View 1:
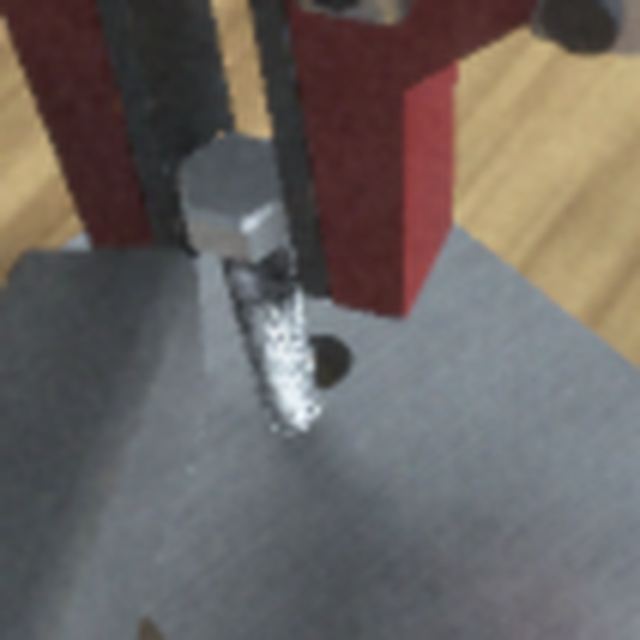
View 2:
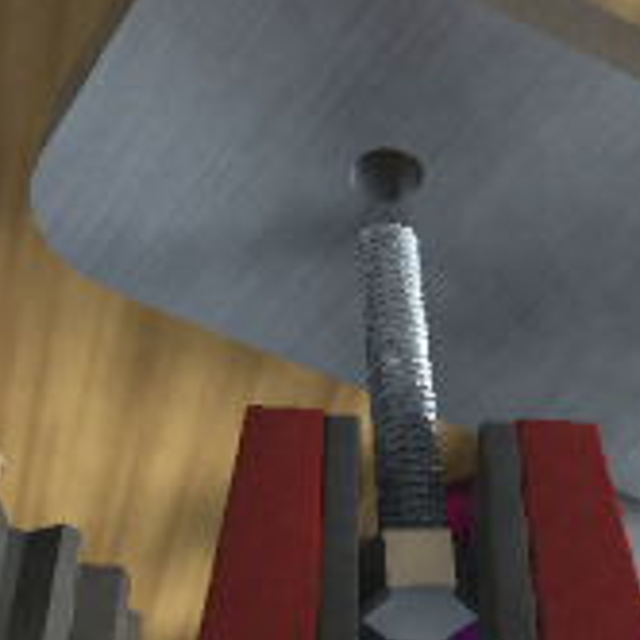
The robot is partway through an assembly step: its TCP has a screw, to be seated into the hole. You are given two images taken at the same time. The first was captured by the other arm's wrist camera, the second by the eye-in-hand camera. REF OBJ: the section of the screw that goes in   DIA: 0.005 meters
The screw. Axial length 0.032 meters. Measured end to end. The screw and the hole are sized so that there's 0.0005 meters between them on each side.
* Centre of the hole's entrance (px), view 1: (316, 362)
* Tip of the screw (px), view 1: (291, 407)
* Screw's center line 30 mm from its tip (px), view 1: (238, 189)
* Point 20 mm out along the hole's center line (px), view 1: (287, 201)
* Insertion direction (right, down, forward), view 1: [0.02, 0.63, 0.78]
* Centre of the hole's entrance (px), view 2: (386, 175)
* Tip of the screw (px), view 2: (388, 240)
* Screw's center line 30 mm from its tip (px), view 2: (417, 593)
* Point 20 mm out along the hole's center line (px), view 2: (394, 372)
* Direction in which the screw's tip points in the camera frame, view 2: [0.00, -0.68, 0.73]
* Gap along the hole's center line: 1.5 mm
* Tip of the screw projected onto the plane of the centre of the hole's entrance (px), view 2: (387, 226)
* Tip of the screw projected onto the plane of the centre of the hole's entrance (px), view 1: (293, 418)
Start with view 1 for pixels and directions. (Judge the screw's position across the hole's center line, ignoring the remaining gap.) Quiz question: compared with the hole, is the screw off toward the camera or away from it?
Toward it
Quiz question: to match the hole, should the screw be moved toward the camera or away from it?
Away from it
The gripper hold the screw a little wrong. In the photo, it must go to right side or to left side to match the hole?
Right side
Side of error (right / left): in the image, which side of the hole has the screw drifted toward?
Left
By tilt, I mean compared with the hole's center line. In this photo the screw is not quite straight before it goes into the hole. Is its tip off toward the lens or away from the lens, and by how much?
Away from the lens, 6°
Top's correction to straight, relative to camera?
6° away from the camera.
